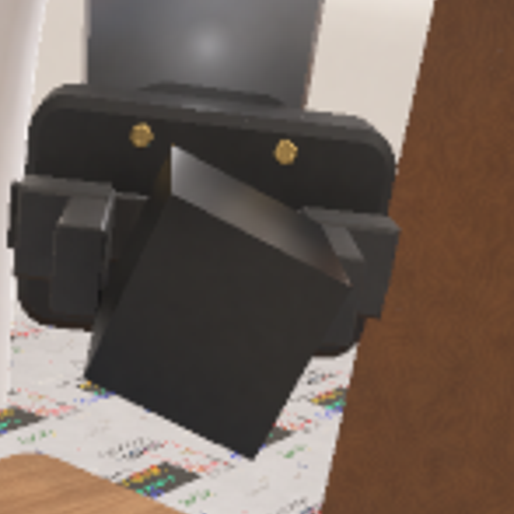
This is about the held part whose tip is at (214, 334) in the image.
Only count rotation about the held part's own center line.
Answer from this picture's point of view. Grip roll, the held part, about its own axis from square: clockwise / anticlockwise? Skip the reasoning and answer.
clockwise

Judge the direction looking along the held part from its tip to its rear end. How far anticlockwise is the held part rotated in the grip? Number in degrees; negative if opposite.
-20
